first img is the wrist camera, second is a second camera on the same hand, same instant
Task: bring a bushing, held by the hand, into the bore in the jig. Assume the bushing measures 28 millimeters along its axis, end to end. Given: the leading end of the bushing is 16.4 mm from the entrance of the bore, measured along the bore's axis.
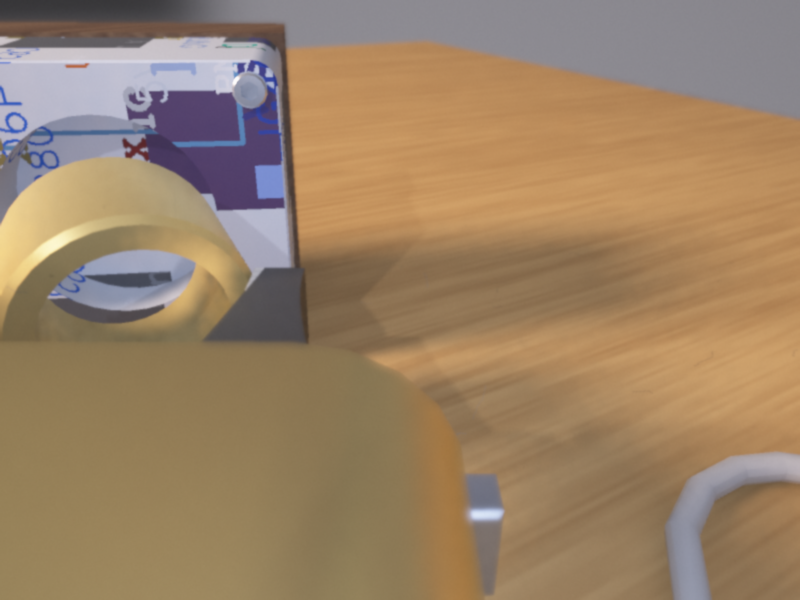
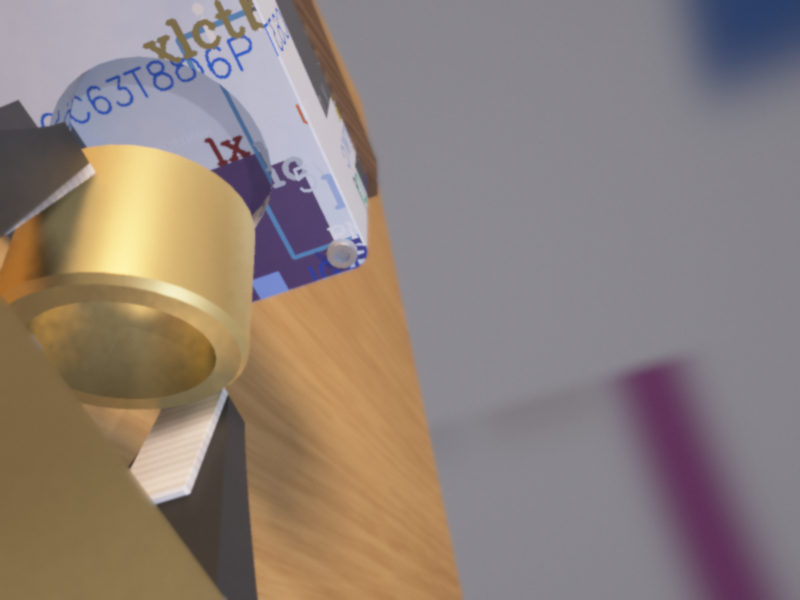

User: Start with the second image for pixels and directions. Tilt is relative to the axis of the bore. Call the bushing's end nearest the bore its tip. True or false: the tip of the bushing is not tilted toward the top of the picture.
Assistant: False

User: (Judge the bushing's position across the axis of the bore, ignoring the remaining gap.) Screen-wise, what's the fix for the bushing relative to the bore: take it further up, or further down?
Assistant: Take it further up on the screen.

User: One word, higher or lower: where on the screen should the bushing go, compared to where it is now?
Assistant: higher

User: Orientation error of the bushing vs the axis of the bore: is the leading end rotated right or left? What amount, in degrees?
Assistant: 3° left

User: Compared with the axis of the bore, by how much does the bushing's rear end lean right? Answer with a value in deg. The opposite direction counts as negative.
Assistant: 3
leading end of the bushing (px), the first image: (118, 258)
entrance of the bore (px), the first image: (111, 219)
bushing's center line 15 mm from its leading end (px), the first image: (129, 294)
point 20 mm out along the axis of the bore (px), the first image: (84, 259)
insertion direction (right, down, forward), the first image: [-0.15, -0.47, 0.87]
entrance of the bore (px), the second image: (163, 168)
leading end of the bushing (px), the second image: (146, 228)
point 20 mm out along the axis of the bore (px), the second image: (133, 212)
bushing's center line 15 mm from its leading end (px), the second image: (134, 291)
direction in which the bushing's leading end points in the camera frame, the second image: [-0.10, -0.80, 0.59]
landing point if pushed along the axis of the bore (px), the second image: (169, 191)
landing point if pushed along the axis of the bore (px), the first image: (136, 226)
